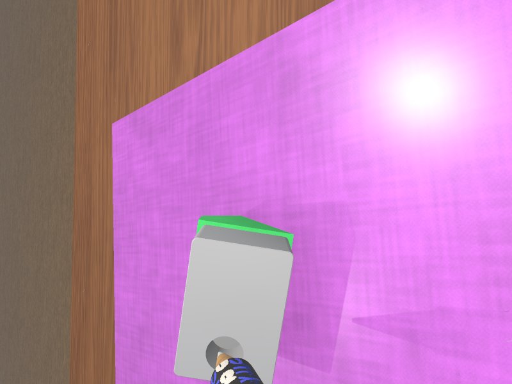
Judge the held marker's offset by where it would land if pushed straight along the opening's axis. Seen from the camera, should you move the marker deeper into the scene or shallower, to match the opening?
Deeper

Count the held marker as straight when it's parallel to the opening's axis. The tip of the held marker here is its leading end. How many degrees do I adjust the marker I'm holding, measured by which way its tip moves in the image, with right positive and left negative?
14°

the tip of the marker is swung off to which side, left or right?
left

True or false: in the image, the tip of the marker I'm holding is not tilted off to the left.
False

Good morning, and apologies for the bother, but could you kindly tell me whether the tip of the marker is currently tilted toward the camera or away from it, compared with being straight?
Away

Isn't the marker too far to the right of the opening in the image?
No

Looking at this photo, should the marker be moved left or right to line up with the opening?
It should be moved right.
